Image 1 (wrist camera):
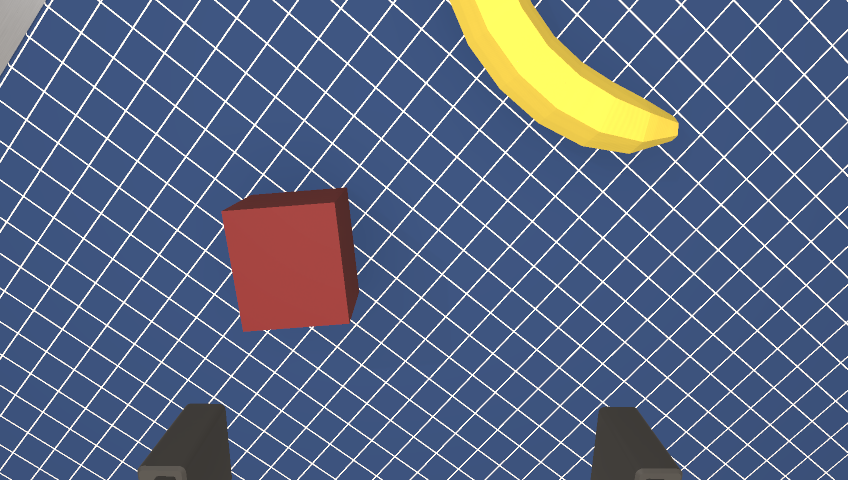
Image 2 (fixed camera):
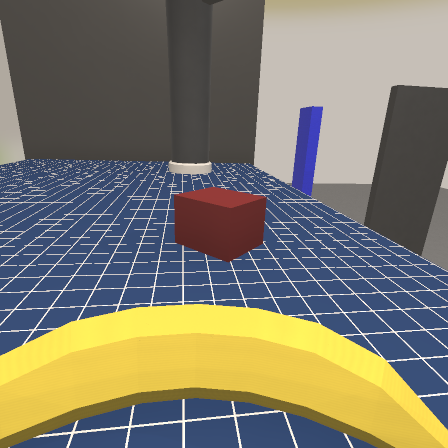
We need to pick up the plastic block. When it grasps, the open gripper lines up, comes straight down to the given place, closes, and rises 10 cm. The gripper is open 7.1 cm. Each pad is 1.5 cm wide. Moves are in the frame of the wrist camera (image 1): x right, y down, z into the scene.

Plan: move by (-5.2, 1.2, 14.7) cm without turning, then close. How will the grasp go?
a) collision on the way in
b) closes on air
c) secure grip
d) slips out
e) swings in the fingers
b

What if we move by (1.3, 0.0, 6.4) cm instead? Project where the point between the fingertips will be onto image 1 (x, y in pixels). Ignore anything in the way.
(456, 364)

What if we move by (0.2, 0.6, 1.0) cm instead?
(424, 451)

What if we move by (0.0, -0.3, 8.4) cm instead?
(417, 342)

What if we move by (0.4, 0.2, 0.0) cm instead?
(431, 453)

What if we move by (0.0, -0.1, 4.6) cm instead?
(416, 374)
